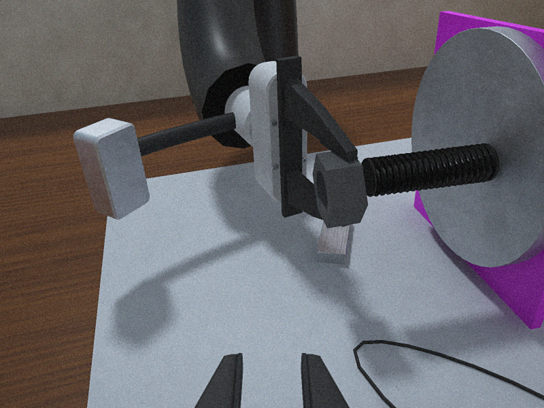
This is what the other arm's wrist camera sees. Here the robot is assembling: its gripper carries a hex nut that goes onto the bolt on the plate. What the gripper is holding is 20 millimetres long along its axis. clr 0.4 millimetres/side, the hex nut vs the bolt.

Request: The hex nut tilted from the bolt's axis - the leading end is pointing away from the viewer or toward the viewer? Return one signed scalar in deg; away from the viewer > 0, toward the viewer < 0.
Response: -2

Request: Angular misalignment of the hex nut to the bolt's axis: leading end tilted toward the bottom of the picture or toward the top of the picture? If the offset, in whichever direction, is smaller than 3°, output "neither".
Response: neither

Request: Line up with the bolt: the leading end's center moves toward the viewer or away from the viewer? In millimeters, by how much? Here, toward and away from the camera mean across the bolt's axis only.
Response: Toward, 2.2 mm

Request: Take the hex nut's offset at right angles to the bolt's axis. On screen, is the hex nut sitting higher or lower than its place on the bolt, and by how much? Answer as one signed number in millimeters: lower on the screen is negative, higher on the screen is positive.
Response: -3.8 mm

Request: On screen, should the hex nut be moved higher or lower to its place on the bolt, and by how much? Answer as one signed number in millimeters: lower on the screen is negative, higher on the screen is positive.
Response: +3.8 mm

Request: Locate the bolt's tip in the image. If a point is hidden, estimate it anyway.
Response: [366, 177]

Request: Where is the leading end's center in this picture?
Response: [355, 185]

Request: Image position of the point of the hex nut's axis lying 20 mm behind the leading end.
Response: [322, 190]

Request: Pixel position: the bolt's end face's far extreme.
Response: [360, 178]

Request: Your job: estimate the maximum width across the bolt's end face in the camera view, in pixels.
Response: 37 px

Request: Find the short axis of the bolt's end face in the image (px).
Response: 13 px

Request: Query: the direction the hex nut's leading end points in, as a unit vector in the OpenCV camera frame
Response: [0.98, -0.15, 0.10]

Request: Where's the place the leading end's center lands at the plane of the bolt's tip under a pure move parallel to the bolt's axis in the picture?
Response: [366, 184]

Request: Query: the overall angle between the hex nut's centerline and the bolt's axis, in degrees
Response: 3°
